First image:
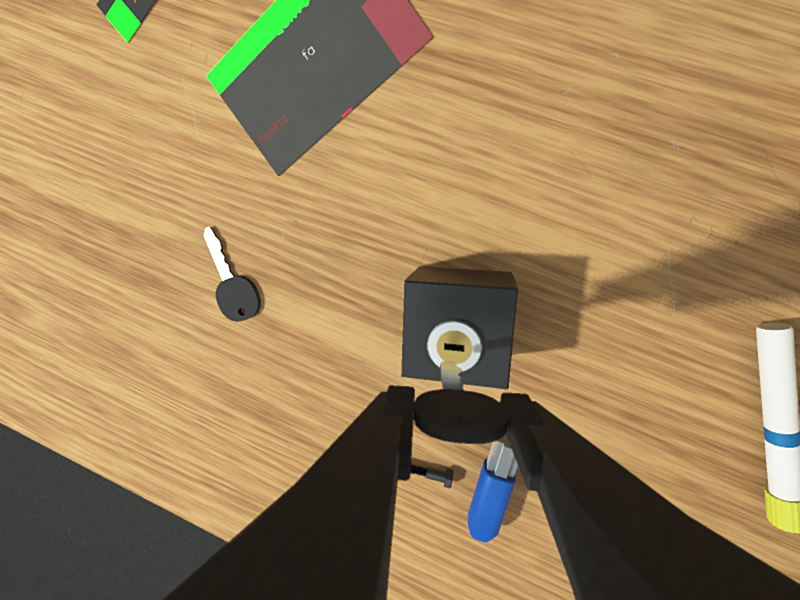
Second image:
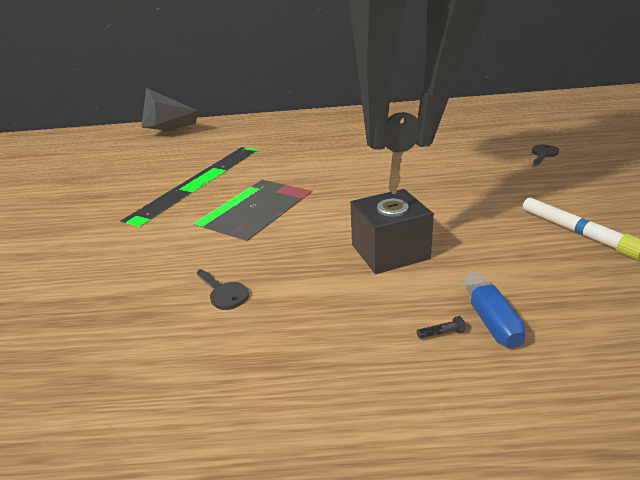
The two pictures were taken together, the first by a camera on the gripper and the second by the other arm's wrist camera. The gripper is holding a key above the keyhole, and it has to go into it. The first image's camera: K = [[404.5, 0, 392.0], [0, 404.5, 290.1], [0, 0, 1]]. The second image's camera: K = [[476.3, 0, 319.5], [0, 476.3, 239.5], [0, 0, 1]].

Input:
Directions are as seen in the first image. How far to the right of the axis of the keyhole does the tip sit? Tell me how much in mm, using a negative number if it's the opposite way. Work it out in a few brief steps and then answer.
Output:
Tip at x=449, y=363, keyhole at x=454, y=347
Gap along the axis ≈ 9.6 mm
Pushed straight in, it lands at x=452, y=352
Its miss has a component of 0.9 px to the left
Scale that way ≈ 2.87 px/mm
Offset = 0.9 / 2.87 = 0.3 mm
So: -0.3
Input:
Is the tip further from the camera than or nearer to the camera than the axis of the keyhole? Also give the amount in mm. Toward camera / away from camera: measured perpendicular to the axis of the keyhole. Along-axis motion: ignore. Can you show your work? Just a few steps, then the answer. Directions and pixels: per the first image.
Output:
The first image: tip at x=449, y=363, keyhole at x=454, y=347
The second image: tip at x=393, y=193, keyhole at x=392, y=205
Let g be the gap along the axis, d the offset away from the first image's camera, and s the offset to the right in the first image
s ≈ -0.3 mm
In the first image it looks 5.3 mm out along the axis: 0.35 g + 0.94 d = 5.3
In the second image it looks 7.4 mm out along the axis: 0.88 g - 0.45 d + 0.16 s = 7.4
Solving: g = 9.5 mm, d = 2.1 mm
So: 2.1 mm further
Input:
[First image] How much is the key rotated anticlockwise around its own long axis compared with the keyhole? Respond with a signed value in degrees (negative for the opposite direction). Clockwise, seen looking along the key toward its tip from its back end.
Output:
0
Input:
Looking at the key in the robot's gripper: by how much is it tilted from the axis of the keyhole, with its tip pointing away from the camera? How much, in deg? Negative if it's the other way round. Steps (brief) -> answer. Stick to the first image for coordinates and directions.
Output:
Tip at x=449, y=363
30 mm back along its center line: x=457, y=401
If it were straight, that would be at x=440, y=406
The difference has a component of 7.9 px nearer to the camera
At about 3.49 px/mm, that's 7.9 / 3.49 = 2.3 mm
Its back end leans asin(2.3 / 30) = 4° that way, so its tip points further from the camera
So: +4
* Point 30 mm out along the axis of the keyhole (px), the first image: x=446, y=383
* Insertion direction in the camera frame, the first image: [0.22, -0.21, 0.95]
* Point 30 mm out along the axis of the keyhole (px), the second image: x=393, y=160
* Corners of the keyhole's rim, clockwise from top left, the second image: x=386, y=205, x=397, y=203, x=399, y=205, x=388, y=207
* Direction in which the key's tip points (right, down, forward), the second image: [-0.04, 0.89, 0.45]
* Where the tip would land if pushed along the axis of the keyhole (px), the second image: x=393, y=207
